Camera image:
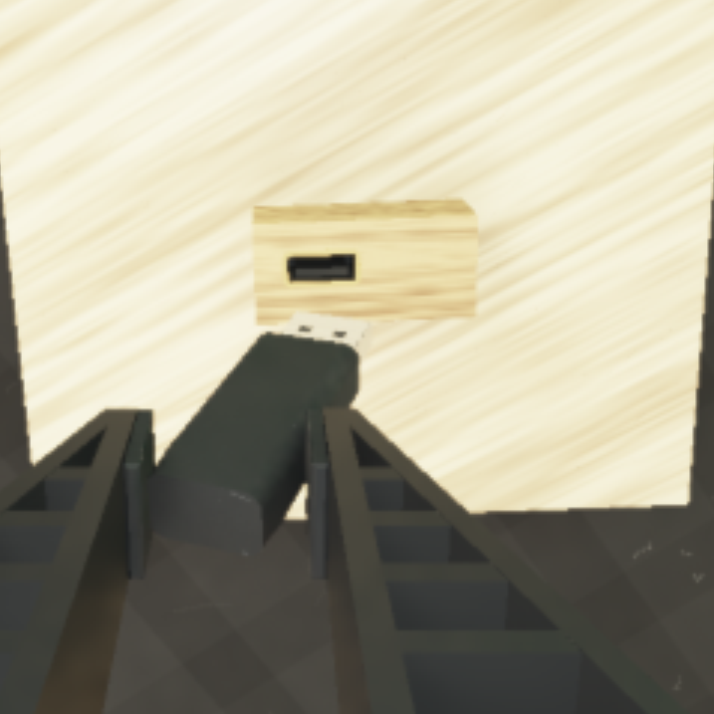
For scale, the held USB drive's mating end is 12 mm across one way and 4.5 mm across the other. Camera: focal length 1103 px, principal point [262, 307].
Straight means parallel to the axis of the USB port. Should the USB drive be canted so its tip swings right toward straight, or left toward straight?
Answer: Left
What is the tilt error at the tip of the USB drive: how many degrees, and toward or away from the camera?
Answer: 5° toward the camera
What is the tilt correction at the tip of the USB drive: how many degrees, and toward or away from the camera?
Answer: 5° away from the camera
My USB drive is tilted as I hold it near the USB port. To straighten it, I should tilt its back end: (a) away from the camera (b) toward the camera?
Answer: b
